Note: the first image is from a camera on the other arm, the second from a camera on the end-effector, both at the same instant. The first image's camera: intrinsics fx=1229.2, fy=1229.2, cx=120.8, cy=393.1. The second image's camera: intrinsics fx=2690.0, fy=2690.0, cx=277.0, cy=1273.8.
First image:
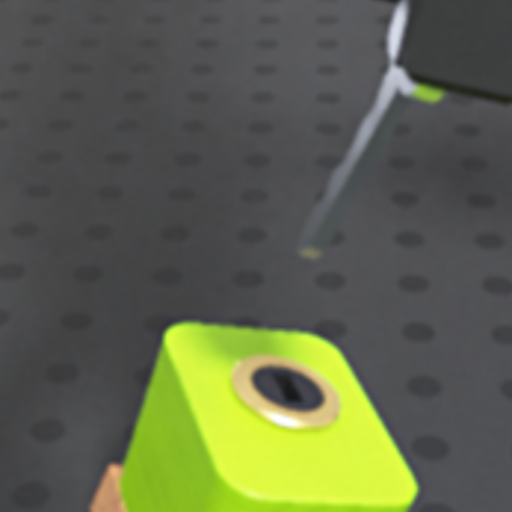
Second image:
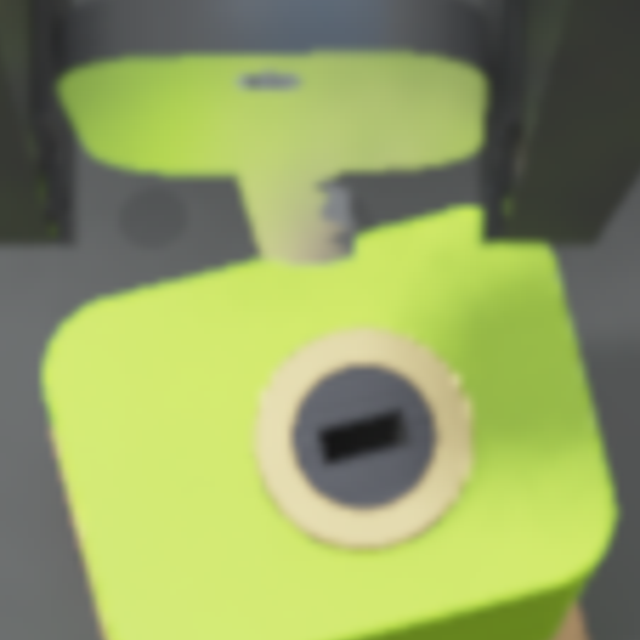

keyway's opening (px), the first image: (287, 388)
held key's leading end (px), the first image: (305, 253)
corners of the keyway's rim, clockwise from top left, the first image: (271, 373), (289, 374), (304, 403), (286, 402)
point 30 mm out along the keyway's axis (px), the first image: (349, 234)
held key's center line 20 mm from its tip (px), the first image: (367, 141)
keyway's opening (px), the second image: (363, 437)
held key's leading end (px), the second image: (312, 249)
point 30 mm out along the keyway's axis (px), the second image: (379, 327)
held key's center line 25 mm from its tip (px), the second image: (294, 165)
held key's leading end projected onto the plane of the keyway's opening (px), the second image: (305, 359)
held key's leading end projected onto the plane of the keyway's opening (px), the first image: (251, 397)

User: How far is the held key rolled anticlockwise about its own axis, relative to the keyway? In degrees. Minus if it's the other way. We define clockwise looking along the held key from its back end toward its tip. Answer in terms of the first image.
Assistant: -14

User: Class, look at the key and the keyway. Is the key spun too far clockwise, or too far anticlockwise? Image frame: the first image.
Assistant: clockwise

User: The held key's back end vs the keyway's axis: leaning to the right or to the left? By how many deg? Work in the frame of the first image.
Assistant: right, 8°

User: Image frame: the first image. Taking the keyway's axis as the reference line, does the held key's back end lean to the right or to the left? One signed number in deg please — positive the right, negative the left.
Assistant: 8

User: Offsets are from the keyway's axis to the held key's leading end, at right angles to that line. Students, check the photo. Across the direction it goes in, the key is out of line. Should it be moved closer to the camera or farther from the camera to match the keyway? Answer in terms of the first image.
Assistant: Farther

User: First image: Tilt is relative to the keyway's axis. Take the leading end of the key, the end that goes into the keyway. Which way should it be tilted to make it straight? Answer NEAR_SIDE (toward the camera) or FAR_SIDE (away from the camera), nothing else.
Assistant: NEAR_SIDE

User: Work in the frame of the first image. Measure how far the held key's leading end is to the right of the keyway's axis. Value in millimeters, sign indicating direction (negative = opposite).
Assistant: -5.1

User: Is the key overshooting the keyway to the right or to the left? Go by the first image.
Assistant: left
